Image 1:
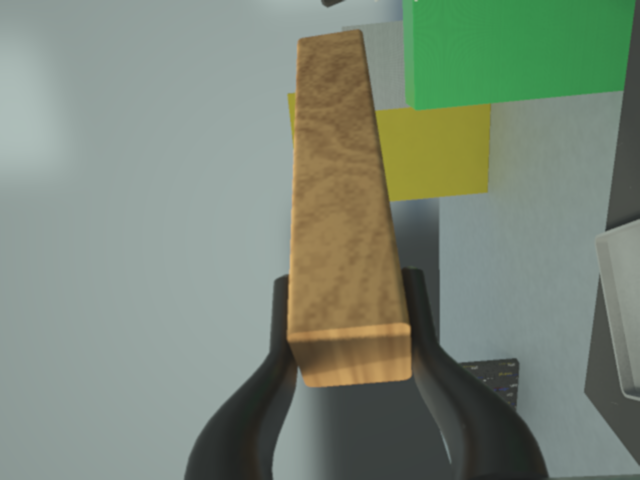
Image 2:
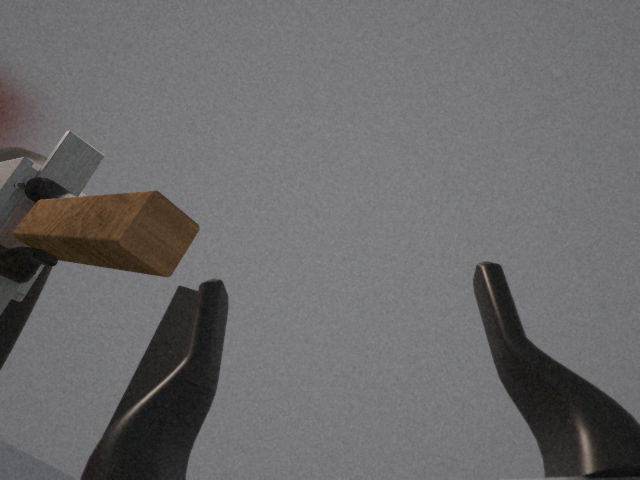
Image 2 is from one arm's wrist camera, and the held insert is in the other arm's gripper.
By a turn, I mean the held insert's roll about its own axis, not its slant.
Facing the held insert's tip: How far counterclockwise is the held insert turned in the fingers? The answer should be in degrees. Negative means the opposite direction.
-4

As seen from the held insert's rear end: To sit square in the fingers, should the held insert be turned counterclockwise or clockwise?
Clockwise

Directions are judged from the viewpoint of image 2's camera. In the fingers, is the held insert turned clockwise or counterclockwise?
Clockwise
